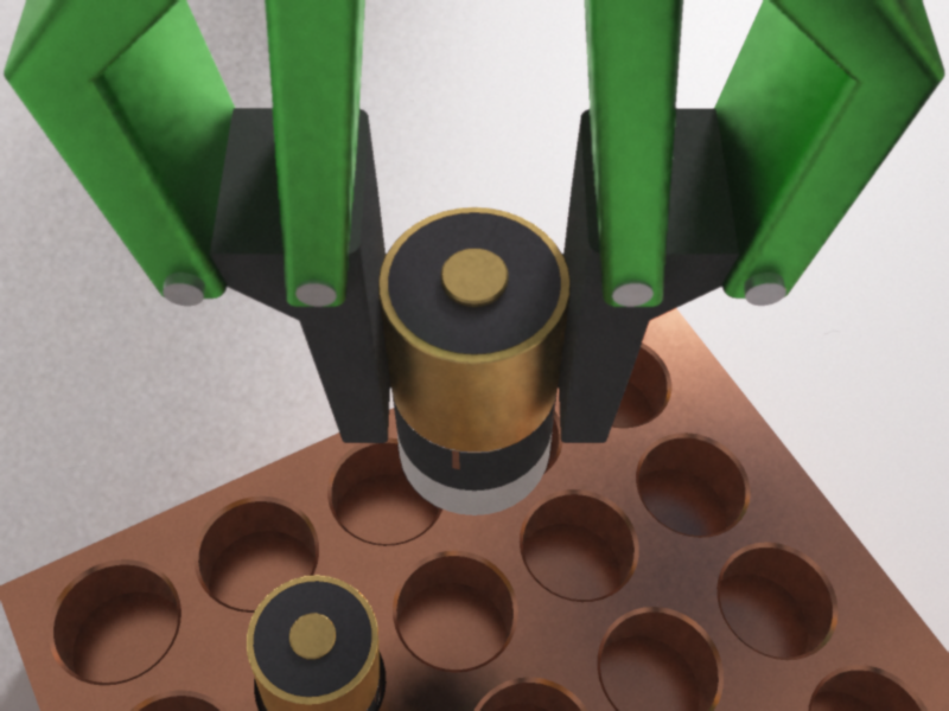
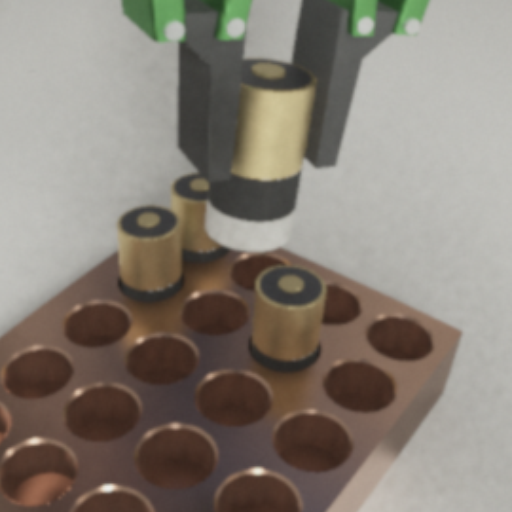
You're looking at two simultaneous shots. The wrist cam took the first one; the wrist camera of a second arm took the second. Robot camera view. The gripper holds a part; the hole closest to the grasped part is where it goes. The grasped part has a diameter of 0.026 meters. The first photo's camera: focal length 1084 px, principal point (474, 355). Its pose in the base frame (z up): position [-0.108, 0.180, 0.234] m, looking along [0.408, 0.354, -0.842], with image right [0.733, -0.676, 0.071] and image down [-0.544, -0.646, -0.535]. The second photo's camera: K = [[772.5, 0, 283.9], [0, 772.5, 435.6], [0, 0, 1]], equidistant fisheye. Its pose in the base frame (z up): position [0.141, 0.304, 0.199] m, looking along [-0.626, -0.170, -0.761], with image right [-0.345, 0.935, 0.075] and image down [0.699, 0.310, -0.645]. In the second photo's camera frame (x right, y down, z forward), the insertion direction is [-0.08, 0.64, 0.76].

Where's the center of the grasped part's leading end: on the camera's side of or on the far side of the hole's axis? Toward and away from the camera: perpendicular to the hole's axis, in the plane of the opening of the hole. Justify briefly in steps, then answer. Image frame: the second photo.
The second photo: tip at (248, 228), hole at (233, 397)
The first photo: tip at (474, 446), hole at (455, 609)
Let g be the gap along the axis, d the offset away from the second photo's camera, and s the offset to the right in the second photo
s ≈ 2.1 mm
In the second photo it looks 50.7 mm out along the axis: 0.68 g + 0.73 d = 50.7
In the first photo it looks 27.8 mm out along the axis: 0.33 g - 0.9 d + 0.29 s = 27.8
Solving: g = 76.8 mm, d = -2.1 mm
Answer: camera's side
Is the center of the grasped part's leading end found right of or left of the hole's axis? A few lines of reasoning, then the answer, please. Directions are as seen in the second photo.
Tip at (248, 228), hole at (233, 397)
Gap along the axis ≈ 76.4 mm
Pushed straight in, it lands at (239, 401)
Its miss has a component of 5.7 px right
Scale that way ≈ 2.71 px/mm
Offset = 5.7 / 2.71 = 2.1 mm
Answer: right
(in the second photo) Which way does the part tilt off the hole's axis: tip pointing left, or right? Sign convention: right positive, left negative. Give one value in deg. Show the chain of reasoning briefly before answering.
Tip at (248, 228)
50 mm back along its center line: (268, 73)
If it were straight, that would be at (257, 75)
The difference has a component of 10.6 px right
At about 3.8 px/mm, that's 10.6 / 3.8 = 2.8 mm
Its upper end leans asin(2.8 / 50) = 3° that way, so its tip points left
Answer: -3
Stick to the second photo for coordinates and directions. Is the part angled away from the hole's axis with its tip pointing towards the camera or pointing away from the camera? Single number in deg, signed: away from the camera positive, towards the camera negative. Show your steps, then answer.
If it were straight, the part would be seen about 56° from end-on
It's seen about 58° from end-on
Its upper end leans 58 - 56 = 2° away from the camera, so its tip points towards the camera
Answer: -2
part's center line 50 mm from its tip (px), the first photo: (474, 280)
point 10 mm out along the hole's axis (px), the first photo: (458, 594)
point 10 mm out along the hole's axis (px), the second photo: (234, 378)
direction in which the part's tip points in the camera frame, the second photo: [-0.13, 0.68, 0.72]
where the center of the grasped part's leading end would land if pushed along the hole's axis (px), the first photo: (451, 598)
